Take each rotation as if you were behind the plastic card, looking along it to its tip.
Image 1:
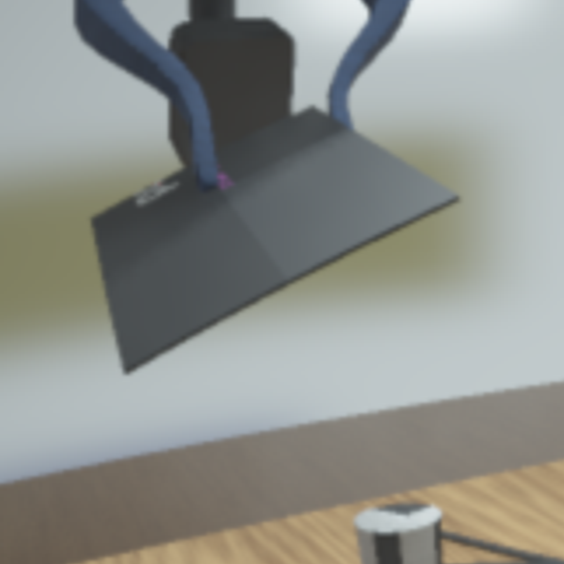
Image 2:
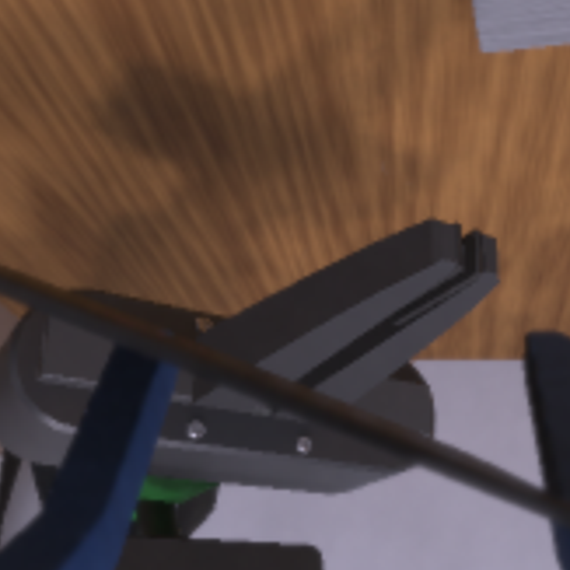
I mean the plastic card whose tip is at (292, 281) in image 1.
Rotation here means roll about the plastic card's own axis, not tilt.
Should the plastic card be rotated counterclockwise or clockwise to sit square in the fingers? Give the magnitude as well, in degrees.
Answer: counterclockwise, 22.1 degrees
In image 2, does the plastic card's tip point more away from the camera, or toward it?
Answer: away
